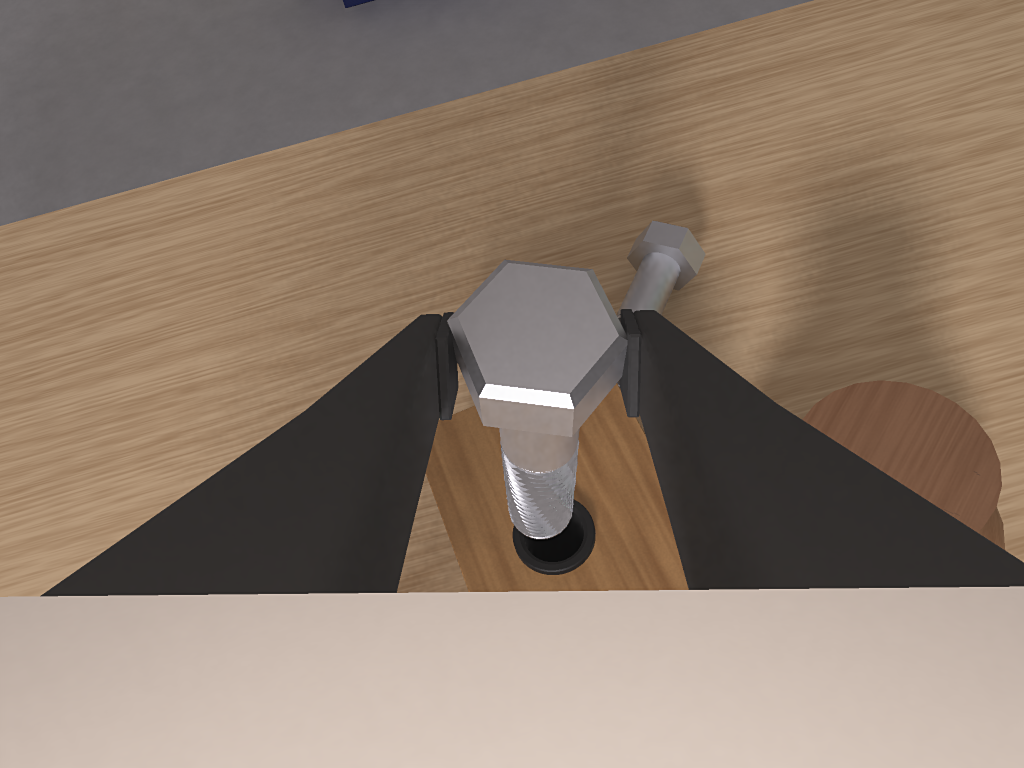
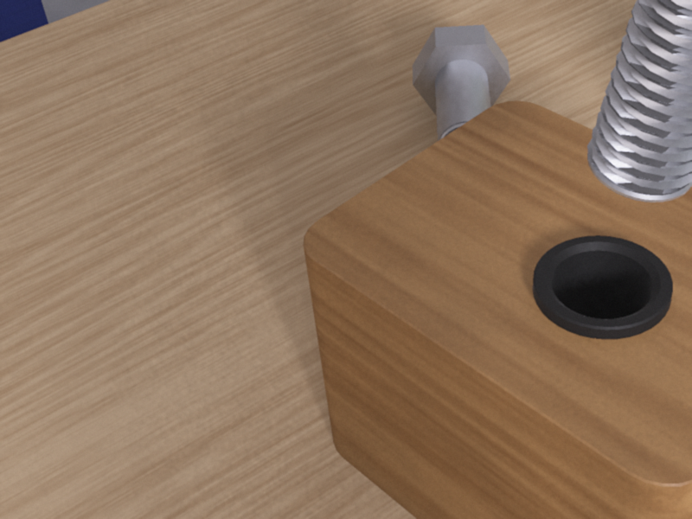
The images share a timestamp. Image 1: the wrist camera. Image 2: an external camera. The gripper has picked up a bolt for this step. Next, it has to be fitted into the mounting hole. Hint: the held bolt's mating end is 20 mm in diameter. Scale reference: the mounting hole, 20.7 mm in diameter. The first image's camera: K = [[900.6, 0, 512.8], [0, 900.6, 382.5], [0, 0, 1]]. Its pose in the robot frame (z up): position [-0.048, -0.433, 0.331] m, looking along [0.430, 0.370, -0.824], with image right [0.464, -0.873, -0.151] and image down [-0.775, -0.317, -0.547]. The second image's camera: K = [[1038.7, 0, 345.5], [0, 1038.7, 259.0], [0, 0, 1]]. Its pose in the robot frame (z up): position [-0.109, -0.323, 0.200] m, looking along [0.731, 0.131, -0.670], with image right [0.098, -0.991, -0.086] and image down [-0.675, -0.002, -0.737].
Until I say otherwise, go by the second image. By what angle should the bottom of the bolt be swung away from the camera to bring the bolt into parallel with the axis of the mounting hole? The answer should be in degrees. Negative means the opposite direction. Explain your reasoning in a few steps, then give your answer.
Bottom at (639, 167)
20 mm back along its center line: (672, 77)
If it were straight, that would be at (651, 72)
The difference has a component of 2.1 px nearer to the camera
At about 3.26 px/mm, that's 2.1 / 3.26 = 0.6 mm
Its upper end leans asin(0.6 / 20) = 2° that way, so its bottom points further from the camera
Final answer: -2
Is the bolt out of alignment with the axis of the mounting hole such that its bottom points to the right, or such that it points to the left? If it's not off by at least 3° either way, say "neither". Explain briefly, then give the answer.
Bottom at (639, 167)
20 mm back along its center line: (672, 77)
If it were straight, that would be at (651, 72)
The difference has a component of 21.5 px to the right
At about 6.23 px/mm, that's 21.5 / 6.23 = 3.5 mm
Its upper end leans asin(3.5 / 20) = 10° that way, so its bottom points to the left
Final answer: Left
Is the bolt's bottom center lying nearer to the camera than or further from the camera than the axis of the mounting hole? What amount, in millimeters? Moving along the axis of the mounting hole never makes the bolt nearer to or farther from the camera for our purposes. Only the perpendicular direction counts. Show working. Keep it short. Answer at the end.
The second image: bottom at (639, 167), mounting hole at (602, 279)
The first image: bottom at (540, 508), mounting hole at (553, 532)
Let g be the gap along the axis, d the offset away from the second image's camera, and s the offset to the right in the second image
s ≈ 4.4 mm
In the second image it looks 20.7 mm out along the axis: 0.73 g + 0.68 d - 0.01 s = 20.7
In the first image it looks -1.8 mm across the axis (right is positive): 0.77 d + 0.64 s = -1.8
Solving: g = 34.0 mm, d = -6.0 mm
Final answer: Nearer, 6.0 mm
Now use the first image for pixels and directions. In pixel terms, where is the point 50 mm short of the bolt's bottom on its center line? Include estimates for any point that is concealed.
(539, 447)
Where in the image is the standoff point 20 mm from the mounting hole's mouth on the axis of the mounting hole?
(546, 506)
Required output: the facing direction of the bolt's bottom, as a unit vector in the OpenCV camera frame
[0.03, 0.44, 0.90]
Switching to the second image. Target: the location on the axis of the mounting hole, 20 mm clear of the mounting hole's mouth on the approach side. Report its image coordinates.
(610, 204)
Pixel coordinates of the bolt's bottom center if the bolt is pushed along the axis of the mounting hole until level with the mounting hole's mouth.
(622, 301)
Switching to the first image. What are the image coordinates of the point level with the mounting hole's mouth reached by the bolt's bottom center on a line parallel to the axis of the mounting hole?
(553, 552)
